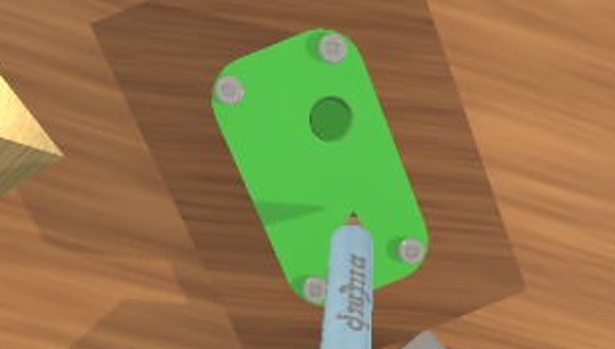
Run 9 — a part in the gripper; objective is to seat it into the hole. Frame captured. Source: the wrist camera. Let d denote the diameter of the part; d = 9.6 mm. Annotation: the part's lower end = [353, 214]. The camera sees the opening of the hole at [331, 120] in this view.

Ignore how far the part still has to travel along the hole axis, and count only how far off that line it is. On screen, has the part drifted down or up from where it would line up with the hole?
Down

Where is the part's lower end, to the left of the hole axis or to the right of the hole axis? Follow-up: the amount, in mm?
right, 4.5 mm

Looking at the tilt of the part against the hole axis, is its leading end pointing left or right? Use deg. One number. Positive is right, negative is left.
4

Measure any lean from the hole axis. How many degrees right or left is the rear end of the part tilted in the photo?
4° left.

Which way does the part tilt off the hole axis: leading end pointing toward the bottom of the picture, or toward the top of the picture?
up

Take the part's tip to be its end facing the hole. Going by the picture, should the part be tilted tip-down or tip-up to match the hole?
tip-down
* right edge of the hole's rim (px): [352, 120]
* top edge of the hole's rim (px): [330, 97]
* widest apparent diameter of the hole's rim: 45 px
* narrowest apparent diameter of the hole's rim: 43 px
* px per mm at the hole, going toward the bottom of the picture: 4.5

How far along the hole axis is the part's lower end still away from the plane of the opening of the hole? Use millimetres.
Unclear from nearly end-on: about 0 to 10 mm. A side view would settle it.
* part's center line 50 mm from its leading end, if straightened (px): [362, 242]
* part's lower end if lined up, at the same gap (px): [331, 120]
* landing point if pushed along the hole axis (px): [353, 212]
